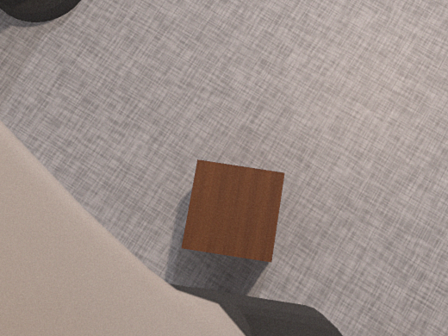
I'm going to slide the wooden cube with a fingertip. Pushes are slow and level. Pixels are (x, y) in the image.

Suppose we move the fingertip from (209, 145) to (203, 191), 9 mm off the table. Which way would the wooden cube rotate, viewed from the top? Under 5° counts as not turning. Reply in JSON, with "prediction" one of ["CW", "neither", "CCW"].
{"prediction": "CCW"}
